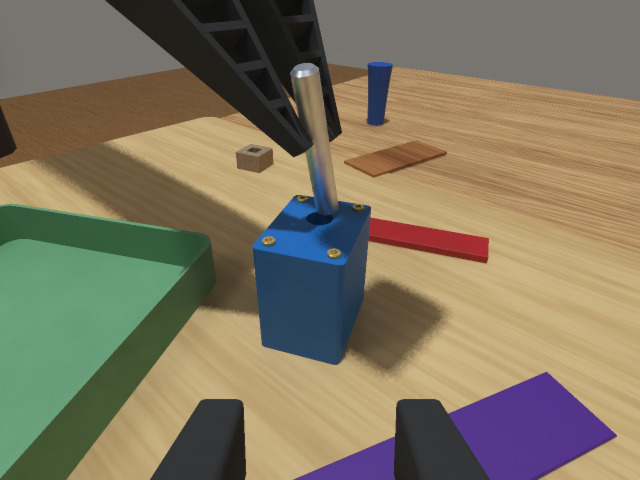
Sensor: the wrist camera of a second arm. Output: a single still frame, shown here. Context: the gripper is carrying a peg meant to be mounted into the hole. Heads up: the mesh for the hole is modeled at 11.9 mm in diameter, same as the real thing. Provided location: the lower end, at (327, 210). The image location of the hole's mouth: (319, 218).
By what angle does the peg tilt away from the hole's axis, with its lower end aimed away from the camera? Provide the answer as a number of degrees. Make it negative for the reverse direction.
10
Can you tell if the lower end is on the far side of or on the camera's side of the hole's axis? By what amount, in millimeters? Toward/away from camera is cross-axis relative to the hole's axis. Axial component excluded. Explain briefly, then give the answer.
Lower end at (327, 210), hole at (319, 218)
Gap along the axis ≈ 2.0 mm
Pushed straight in, it lands at (327, 214)
Its miss has a component of 4.1 px away from the camera
Scale that way ≈ 1.1 px/mm
Offset = 4.1 / 1.1 = 3.7 mm
Final answer: far side, 3.7 mm
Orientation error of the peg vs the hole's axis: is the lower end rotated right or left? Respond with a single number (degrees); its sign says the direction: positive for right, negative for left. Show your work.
Lower end at (327, 210)
50 mm back along its center line: (309, 104)
If it were straight, that would be at (330, 94)
The difference has a component of 20.0 px left
At about 2.68 px/mm, that's 20.0 / 2.68 = 7.5 mm
Its upper end leans asin(7.5 / 50) = 9° that way, so its lower end points right
Final answer: 9
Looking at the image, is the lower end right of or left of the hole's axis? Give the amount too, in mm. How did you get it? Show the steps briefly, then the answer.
Lower end at (327, 210), hole at (319, 218)
Gap along the axis ≈ 2.0 mm
Pushed straight in, it lands at (327, 214)
Its miss has a component of 8.0 px right
Scale that way ≈ 2.25 px/mm
Offset = 8.0 / 2.25 = 3.6 mm
Final answer: right, 3.6 mm
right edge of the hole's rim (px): (333, 218)
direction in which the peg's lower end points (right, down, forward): [0.14, 0.73, 0.67]
